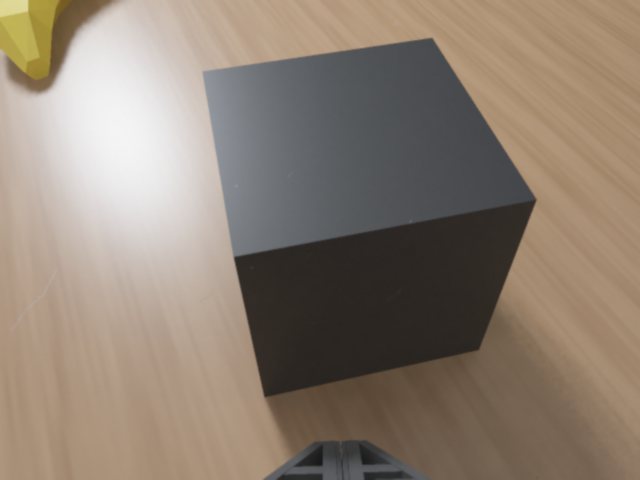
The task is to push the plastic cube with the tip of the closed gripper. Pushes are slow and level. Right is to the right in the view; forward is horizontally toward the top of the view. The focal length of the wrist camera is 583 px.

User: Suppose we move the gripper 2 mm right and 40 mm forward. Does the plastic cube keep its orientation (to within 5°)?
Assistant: Yes.
